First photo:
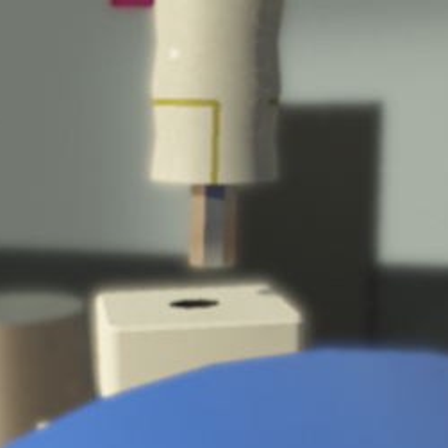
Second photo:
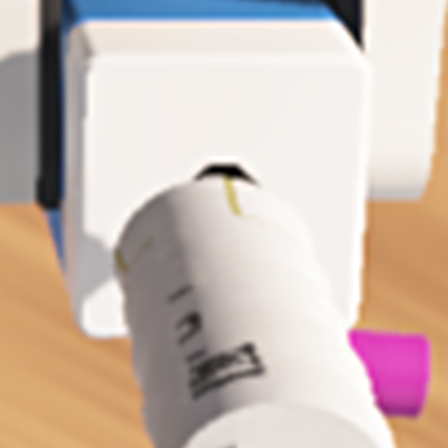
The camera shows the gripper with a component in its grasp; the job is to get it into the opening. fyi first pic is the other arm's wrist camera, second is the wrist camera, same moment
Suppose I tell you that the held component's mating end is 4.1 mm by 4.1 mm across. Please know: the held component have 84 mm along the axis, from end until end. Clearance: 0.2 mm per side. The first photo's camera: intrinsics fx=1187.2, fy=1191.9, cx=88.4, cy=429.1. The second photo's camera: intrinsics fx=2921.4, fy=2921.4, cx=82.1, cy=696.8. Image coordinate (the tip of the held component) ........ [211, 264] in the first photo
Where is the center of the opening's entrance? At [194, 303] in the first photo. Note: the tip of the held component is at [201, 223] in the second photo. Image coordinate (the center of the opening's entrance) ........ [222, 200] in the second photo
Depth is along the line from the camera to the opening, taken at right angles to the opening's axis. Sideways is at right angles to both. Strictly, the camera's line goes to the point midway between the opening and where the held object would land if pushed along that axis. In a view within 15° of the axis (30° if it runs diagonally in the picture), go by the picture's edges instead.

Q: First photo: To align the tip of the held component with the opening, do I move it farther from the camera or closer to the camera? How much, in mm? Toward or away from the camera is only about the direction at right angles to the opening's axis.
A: closer, 0.6 mm
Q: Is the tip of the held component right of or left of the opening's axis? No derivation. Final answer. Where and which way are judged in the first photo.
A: right
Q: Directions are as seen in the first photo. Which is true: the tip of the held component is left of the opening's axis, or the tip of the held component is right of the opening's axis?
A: right
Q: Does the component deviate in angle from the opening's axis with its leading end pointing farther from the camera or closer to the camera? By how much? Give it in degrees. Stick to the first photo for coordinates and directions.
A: 0 degrees
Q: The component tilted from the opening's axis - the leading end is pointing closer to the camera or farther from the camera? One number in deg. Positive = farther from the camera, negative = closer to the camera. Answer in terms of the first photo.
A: 0
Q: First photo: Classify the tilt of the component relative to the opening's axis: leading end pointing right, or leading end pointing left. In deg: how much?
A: left, 3 degrees
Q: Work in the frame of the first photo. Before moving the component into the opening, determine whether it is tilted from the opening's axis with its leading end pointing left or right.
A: left
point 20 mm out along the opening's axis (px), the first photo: [189, 69]
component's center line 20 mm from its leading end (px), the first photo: [218, 26]
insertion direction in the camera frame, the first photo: [0.04, 0.96, 0.29]
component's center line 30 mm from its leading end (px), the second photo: [256, 405]
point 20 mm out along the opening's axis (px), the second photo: [274, 309]
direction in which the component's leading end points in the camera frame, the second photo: [-0.05, -0.44, 0.90]
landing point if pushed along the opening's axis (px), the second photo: [194, 206]
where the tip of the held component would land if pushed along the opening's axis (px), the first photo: [212, 302]
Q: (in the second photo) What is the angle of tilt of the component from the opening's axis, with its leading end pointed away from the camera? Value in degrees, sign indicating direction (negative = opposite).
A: 1
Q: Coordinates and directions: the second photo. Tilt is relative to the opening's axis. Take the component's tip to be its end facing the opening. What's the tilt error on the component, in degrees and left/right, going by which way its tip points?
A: 2° right
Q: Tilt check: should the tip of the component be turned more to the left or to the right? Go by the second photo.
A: left
